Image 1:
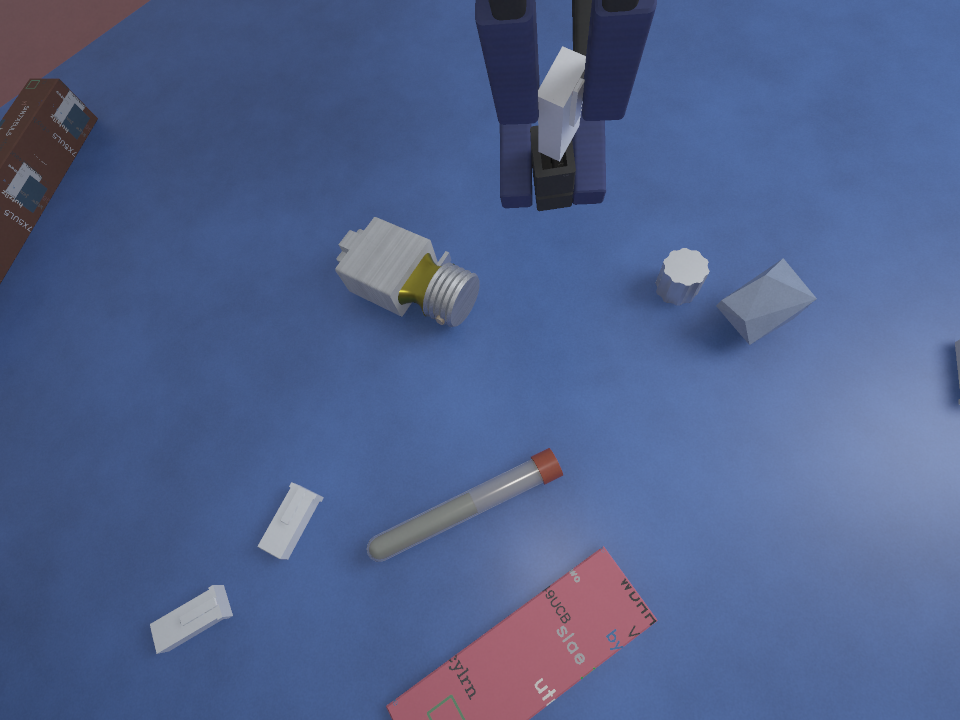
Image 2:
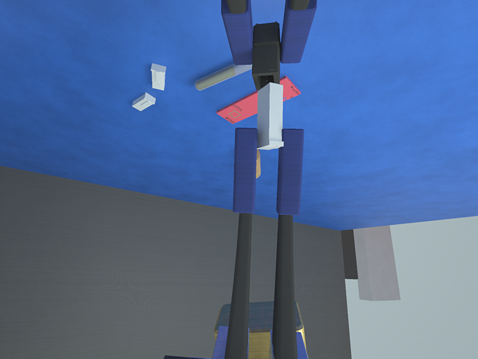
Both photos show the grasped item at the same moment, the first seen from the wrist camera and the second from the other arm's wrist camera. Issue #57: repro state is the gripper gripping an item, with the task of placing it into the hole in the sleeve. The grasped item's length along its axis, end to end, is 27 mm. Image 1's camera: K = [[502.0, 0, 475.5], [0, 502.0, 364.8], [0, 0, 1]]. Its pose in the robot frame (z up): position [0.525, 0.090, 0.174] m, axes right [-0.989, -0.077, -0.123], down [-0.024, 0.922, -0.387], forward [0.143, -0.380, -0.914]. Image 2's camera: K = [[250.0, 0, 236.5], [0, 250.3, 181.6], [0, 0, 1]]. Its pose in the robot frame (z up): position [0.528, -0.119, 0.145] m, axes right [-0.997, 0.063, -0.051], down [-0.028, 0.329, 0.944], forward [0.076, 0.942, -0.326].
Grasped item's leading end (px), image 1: (558, 139)
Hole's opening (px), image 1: (552, 149)
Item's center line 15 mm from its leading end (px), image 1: (560, 108)
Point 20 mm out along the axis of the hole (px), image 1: (553, 104)
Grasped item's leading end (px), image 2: (269, 87)
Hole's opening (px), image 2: (266, 81)
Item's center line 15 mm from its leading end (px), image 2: (269, 120)
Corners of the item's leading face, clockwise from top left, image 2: (257, 90), (269, 81), (283, 84), (269, 93)
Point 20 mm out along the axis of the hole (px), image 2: (265, 124)
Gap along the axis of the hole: 3.3 mm
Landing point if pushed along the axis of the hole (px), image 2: (270, 80)
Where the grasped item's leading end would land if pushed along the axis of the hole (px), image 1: (558, 146)
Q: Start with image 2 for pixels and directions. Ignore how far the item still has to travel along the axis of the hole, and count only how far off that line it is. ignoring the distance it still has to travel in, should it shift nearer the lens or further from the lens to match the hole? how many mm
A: further from the lens, 0.8 mm
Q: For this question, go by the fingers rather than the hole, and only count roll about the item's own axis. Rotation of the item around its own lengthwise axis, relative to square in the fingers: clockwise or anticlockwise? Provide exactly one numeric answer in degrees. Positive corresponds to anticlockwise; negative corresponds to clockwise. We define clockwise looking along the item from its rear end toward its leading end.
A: -26.8
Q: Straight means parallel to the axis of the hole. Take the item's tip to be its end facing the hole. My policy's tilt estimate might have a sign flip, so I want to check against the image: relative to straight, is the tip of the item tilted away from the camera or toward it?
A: The tip is tilted toward the camera.
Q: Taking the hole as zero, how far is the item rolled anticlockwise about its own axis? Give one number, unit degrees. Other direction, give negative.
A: -34.7
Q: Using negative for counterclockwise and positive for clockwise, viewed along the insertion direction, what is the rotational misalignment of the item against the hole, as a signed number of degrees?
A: +34.7°
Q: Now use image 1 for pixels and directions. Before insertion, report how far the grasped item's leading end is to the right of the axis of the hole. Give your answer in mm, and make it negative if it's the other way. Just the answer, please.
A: 1.6
